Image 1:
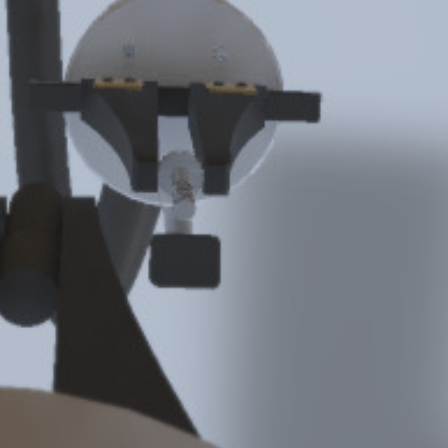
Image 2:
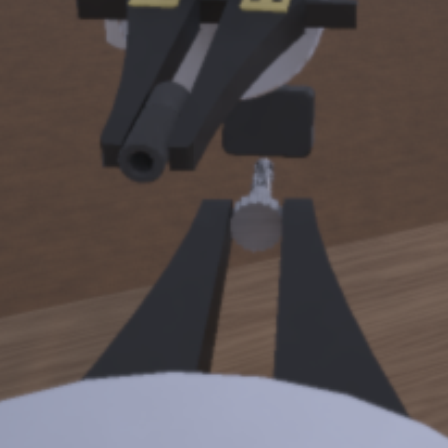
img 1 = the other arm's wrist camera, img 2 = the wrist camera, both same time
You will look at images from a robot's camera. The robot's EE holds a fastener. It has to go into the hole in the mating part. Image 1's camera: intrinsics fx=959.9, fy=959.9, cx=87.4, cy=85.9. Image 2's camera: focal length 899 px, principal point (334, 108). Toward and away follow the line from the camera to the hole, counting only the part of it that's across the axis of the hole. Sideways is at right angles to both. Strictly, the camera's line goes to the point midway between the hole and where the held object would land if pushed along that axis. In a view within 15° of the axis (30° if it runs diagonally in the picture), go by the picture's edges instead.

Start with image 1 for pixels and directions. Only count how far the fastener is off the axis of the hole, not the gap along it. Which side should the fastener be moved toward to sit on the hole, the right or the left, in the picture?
left
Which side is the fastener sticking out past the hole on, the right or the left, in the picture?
right
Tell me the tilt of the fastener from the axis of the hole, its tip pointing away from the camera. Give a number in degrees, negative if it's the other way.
-9
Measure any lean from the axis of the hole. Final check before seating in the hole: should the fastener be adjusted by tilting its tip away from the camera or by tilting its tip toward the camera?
It should be adjusted by tilting its tip 9° away from the camera.
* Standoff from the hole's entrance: 0.5 mm
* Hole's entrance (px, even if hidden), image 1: (37, 207)
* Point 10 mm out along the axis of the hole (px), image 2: (131, 183)
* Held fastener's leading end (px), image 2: (264, 167)
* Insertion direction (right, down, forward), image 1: [0.00, 0.29, -0.96]
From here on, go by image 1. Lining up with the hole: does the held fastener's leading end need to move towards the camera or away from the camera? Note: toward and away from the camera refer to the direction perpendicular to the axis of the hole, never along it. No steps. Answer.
Towards
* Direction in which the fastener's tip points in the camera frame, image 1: [-0.07, 0.13, -0.99]
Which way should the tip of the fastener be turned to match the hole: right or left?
Right
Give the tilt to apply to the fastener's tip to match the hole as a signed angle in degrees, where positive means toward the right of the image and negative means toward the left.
+3°
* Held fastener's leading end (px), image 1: (184, 210)
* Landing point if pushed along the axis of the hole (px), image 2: (264, 166)
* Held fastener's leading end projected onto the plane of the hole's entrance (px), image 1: (184, 211)
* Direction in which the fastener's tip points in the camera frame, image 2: [-0.03, -0.29, 0.96]
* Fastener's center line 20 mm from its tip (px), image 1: (182, 188)
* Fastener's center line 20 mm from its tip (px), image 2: (260, 197)
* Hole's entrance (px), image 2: (140, 163)
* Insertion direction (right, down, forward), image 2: [0.04, -0.43, 0.90]
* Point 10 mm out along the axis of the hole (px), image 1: (39, 189)
